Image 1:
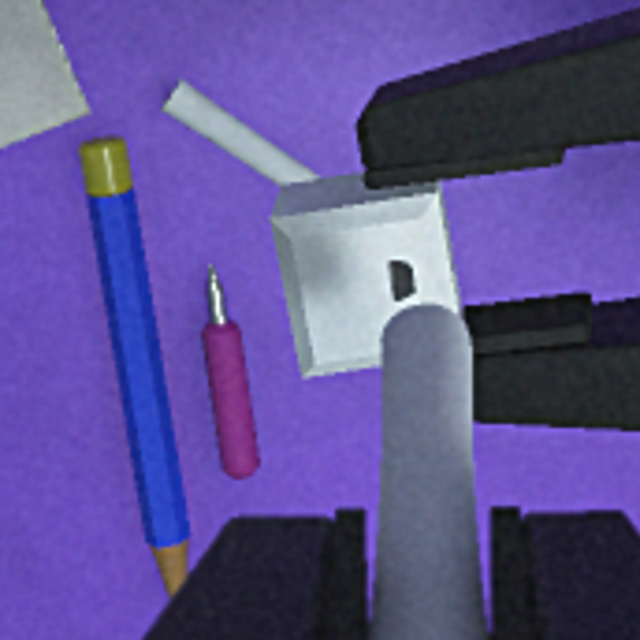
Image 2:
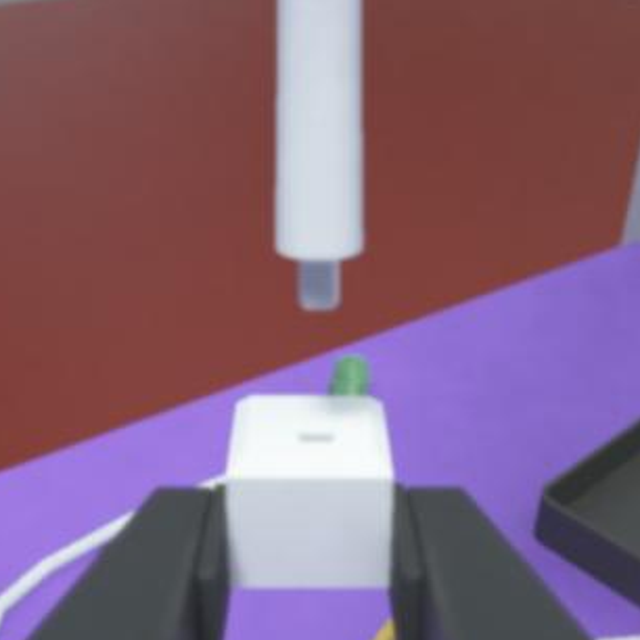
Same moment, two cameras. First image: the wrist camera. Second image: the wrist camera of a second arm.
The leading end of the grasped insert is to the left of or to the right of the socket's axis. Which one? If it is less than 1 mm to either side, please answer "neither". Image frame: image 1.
Right

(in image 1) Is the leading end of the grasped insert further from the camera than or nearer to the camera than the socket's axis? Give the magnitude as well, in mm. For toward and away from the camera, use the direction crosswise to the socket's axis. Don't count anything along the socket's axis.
0.7 mm nearer

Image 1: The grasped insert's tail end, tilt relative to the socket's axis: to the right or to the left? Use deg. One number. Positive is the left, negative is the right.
0

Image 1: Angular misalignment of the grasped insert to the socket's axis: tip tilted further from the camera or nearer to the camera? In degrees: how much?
0°
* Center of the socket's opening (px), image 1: [401, 279]
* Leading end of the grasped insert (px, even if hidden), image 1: [426, 326]
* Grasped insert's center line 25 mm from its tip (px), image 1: [427, 426]
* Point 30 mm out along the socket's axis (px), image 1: [396, 382]
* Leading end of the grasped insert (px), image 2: [318, 305]
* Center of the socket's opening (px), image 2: [316, 438]
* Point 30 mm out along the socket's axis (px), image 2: [317, 169]
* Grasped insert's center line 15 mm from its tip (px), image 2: [319, 159]
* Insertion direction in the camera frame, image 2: [0.00, 0.93, 0.38]
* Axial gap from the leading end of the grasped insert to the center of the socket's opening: 16.6 mm
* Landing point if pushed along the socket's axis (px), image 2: [318, 450]
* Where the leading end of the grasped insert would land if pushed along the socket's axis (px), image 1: [426, 273]
